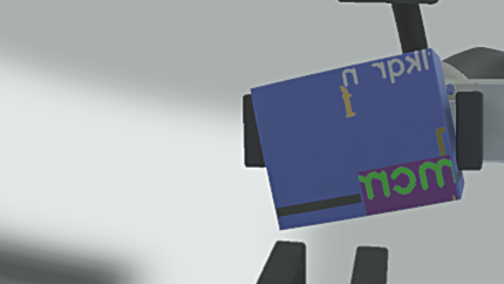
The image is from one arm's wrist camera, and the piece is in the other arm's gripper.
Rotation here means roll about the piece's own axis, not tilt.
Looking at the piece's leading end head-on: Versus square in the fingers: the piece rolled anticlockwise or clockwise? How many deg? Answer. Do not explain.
11° anticlockwise
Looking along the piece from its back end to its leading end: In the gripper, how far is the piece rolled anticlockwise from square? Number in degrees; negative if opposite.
-11
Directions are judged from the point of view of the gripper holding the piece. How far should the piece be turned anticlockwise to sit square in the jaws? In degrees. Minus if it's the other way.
11
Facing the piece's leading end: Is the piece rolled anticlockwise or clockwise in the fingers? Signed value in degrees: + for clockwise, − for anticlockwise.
-11
